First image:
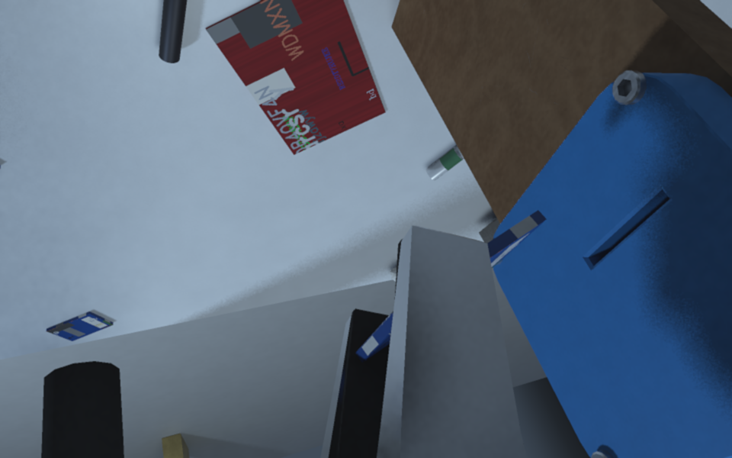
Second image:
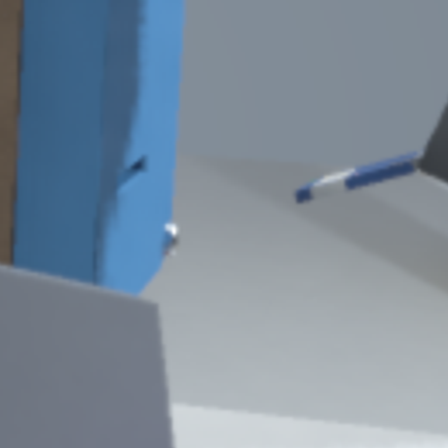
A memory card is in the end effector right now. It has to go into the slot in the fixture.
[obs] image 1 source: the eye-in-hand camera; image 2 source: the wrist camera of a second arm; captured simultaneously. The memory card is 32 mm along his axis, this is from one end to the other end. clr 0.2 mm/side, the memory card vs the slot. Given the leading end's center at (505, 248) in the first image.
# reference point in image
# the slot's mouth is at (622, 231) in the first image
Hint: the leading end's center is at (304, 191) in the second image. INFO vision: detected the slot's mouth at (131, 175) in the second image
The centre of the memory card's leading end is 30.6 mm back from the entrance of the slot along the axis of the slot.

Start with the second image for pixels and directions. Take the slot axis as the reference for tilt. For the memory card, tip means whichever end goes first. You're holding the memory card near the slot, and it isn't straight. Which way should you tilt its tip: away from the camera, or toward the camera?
toward

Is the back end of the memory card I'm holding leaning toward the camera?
Yes.

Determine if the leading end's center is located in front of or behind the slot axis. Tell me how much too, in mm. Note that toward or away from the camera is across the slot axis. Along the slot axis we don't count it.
0.0 mm

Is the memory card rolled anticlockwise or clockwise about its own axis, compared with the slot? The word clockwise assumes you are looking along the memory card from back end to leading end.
Clockwise

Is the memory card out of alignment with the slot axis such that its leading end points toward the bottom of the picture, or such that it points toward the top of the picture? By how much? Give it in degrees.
20.6 degrees down

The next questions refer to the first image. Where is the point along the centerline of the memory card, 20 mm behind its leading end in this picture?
(433, 297)

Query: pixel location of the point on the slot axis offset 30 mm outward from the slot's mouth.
(507, 248)

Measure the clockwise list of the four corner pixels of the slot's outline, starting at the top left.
(585, 257), (659, 189), (667, 199), (591, 266)

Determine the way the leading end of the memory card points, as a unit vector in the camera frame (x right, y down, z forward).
[0.75, -0.39, 0.54]

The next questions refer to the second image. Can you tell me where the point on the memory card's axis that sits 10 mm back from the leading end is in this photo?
(362, 176)

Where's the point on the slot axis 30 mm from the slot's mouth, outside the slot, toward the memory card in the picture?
(301, 190)

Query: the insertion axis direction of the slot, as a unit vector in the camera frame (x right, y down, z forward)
[-0.94, -0.09, 0.34]

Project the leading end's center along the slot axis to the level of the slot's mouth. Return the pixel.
(131, 175)

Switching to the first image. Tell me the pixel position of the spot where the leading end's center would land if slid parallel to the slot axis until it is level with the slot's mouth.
(622, 231)

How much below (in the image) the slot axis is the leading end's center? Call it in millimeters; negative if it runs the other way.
-0.1
